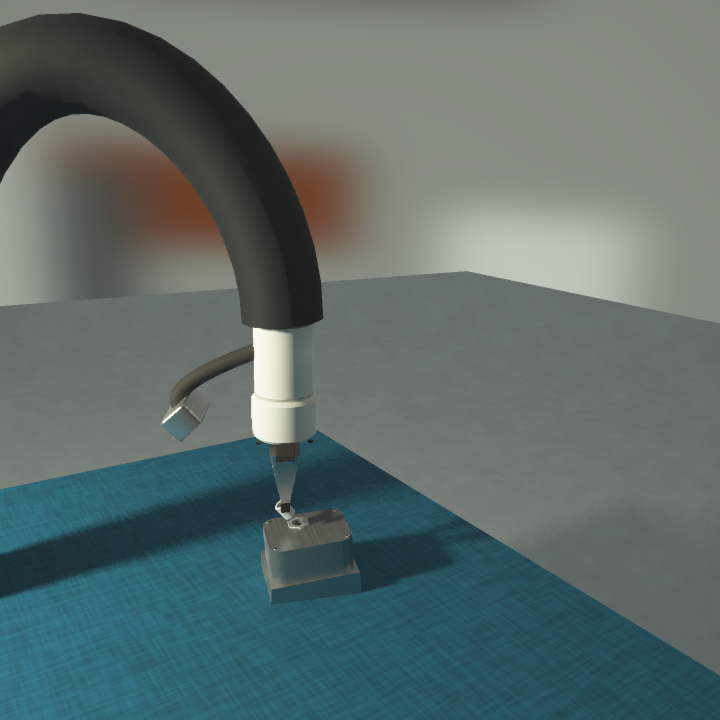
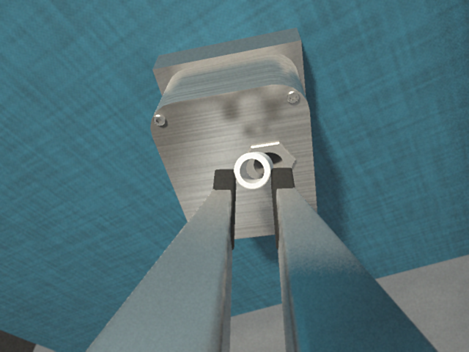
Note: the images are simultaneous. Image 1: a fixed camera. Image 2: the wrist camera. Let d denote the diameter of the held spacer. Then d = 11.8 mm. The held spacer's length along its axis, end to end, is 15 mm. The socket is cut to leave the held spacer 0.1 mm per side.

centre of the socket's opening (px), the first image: [298, 522]
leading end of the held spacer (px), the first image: [289, 514]
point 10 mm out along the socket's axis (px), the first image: [297, 512]
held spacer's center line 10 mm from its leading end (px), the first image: [283, 507]
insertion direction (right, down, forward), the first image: [0.04, 0.96, 0.29]
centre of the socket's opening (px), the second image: [268, 164]
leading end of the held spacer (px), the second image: [257, 168]
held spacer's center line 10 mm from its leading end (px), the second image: [253, 170]
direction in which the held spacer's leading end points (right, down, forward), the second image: [0.17, -0.08, 0.98]
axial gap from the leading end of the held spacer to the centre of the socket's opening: 11.6 mm
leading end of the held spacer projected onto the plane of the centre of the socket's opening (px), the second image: [256, 150]
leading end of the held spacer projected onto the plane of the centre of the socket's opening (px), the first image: [290, 525]
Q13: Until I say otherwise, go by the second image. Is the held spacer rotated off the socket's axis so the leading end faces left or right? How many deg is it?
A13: 6° right
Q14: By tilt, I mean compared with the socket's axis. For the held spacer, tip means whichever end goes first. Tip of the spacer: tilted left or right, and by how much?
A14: Right by 6°
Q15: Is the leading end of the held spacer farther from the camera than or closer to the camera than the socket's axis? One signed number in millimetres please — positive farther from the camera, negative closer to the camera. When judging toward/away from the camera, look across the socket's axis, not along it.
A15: -7.3
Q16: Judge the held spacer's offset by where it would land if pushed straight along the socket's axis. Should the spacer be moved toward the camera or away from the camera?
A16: away from the camera
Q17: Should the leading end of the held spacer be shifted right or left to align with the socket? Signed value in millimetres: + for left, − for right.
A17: -4.4
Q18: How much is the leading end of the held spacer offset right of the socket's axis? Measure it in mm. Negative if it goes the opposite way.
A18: -4.4
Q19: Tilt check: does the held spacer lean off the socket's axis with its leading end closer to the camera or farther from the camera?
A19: farther
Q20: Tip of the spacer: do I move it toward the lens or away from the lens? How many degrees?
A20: Toward the lens, 34°
